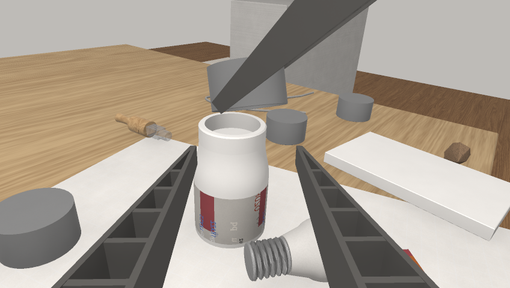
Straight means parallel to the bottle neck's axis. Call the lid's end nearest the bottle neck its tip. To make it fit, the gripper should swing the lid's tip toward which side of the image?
Left
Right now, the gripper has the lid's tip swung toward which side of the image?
Right
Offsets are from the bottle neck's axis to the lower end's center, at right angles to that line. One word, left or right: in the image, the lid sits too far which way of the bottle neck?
right
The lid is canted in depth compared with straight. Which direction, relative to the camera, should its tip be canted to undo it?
Away from the camera
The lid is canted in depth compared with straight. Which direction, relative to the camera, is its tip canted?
Toward the camera
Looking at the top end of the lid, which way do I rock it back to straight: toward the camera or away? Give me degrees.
Toward the camera, 22.3°
